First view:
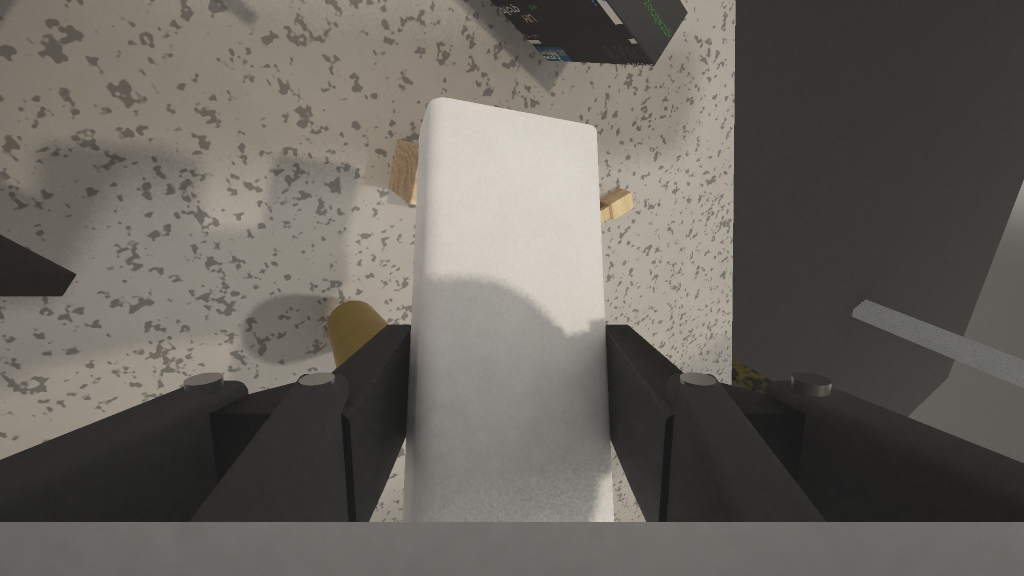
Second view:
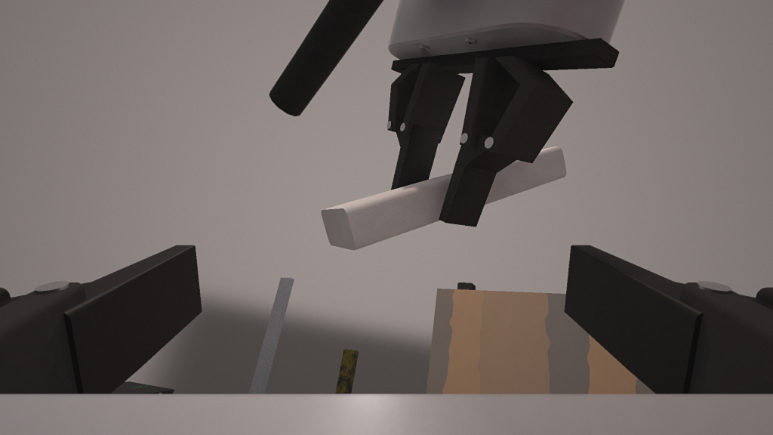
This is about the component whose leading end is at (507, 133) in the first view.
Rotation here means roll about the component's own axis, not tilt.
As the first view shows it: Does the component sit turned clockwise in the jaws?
Yes
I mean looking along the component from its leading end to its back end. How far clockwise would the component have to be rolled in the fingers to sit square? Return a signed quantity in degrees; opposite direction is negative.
18
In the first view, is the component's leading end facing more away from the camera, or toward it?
Away
